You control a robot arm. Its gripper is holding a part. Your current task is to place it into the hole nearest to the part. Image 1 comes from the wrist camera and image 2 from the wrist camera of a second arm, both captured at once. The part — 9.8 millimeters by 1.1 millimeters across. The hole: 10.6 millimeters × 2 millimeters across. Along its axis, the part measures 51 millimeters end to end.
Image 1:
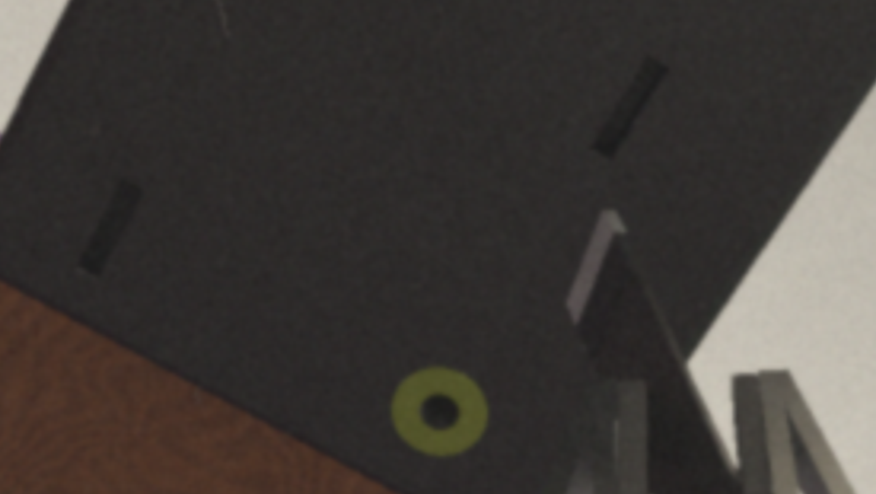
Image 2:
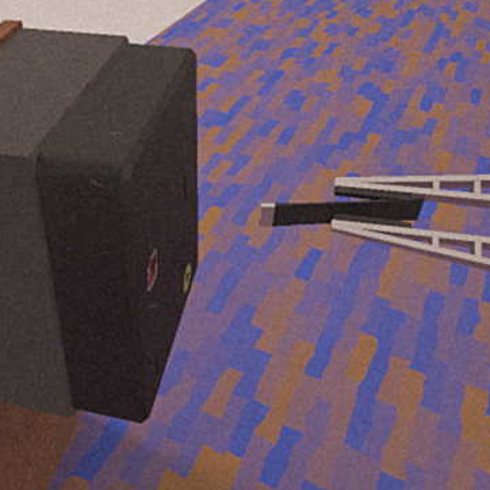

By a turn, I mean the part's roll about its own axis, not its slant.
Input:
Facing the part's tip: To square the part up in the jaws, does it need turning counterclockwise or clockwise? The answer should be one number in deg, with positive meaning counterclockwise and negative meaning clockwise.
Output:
-25
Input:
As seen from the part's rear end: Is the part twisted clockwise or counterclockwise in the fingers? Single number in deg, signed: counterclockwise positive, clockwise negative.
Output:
-25
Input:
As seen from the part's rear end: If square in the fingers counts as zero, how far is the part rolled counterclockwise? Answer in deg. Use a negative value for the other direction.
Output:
-25
